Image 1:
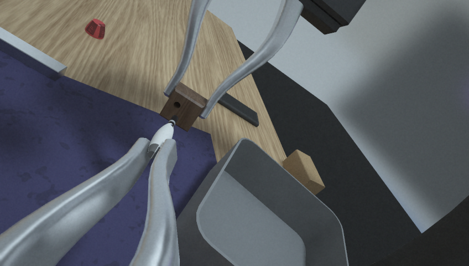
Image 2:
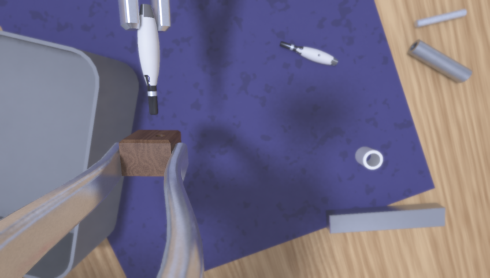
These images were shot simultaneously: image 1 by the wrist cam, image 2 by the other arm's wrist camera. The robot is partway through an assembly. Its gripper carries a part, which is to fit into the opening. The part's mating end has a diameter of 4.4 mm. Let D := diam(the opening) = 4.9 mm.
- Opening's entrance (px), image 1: x=176, y=105
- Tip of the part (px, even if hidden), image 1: x=175, y=117
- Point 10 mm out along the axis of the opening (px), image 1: x=173, y=110
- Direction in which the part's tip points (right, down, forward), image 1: [0.03, -0.43, 0.90]
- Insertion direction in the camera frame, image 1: [0.04, -0.43, 0.90]
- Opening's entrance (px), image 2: x=160, y=135
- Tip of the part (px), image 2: x=154, y=114
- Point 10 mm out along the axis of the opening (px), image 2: x=159, y=115
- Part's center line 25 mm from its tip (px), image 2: x=150, y=63
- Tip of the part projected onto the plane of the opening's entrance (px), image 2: x=155, y=133
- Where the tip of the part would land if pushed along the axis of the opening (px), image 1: x=178, y=112
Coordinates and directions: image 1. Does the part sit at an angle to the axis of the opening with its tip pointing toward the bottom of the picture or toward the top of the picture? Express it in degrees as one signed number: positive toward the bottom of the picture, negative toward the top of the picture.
0
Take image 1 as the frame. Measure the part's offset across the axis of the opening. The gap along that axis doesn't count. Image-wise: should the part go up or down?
Up
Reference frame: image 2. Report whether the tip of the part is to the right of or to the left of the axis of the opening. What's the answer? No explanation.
Left
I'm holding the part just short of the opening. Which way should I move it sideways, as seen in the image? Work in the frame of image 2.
Right.
